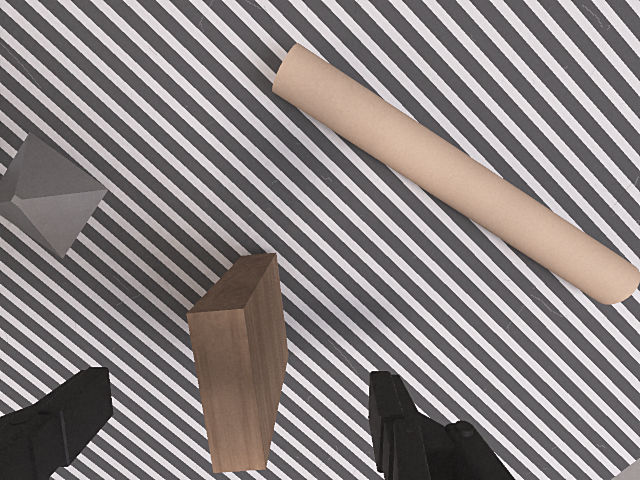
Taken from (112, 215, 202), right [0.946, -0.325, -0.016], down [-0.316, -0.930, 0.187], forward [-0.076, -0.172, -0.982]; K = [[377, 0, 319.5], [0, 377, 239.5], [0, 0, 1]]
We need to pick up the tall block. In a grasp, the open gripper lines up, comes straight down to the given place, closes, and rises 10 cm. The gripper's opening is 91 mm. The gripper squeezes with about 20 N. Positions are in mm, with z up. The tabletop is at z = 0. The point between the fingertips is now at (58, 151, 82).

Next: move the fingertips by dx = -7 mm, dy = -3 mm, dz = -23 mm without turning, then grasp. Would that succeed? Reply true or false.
true

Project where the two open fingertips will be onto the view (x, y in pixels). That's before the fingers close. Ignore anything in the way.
(131, 370) and (349, 373)

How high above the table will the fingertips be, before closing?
59 mm

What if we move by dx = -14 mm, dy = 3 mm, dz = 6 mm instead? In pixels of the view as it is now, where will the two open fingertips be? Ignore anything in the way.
(62, 406) and (329, 410)

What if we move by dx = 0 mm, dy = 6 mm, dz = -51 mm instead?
(165, 320) and (353, 322)
